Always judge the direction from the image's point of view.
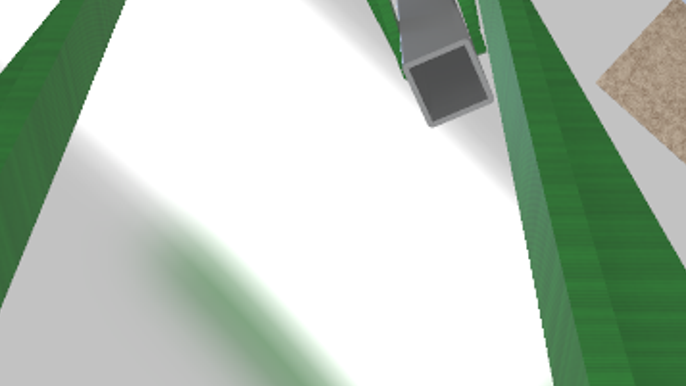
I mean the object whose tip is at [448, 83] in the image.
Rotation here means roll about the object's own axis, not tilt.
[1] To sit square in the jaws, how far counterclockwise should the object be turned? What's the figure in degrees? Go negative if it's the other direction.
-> -4
